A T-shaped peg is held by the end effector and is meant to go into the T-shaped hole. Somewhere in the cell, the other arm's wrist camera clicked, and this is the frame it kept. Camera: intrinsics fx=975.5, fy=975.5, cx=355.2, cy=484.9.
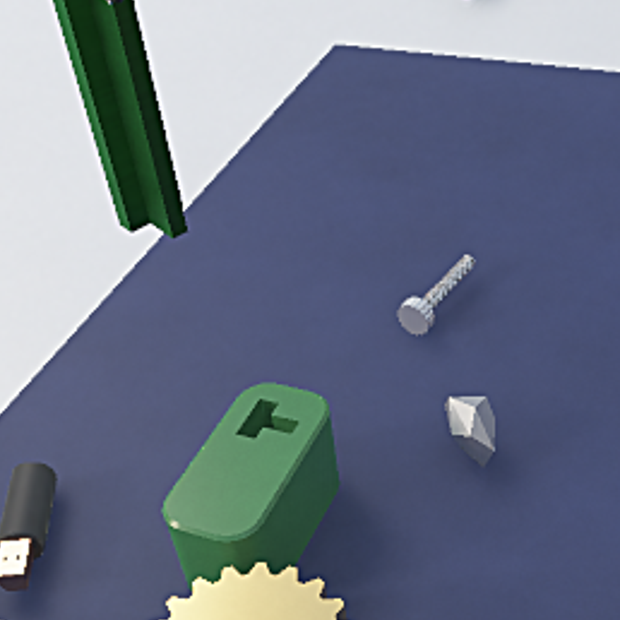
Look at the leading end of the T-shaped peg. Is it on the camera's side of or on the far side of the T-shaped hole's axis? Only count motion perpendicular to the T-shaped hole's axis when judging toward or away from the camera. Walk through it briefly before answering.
Bottom at (162, 223), T-shaped hole at (271, 421)
Gap along the axis ≈ 67.9 mm
Pushed straight in, it lands at (222, 449)
Its miss has a component of 15.9 px towards the camera
Scale that way ≈ 2.62 px/mm
Offset = 15.9 / 2.62 = 6.1 mm
Answer: camera's side
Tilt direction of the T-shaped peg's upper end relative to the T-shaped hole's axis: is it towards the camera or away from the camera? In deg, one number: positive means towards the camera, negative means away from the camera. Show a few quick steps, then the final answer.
Bottom at (162, 223)
30 mm back along its center line: (126, 83)
If it were straight, that would be at (126, 83)
The difference has a component of 0.0 px towards the camera
At about 2.34 px/mm, that's 0.0 / 2.34 = 0.0 mm
Its upper end leans asin(0.0 / 30) = 0° that way
Answer: 0
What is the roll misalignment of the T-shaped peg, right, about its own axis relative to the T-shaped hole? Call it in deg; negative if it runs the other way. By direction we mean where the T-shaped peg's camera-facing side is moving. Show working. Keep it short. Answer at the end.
Across its bottom, its midline runs from (136, 236) to (188, 210)
Matched to the T-shaped hole, that would run from (146, 240) to (178, 206)
So it's rolled about 26° left
Answer: -26
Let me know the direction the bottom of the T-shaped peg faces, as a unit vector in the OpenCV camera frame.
[0.08, 0.67, 0.74]
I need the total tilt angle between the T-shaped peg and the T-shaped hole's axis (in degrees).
0
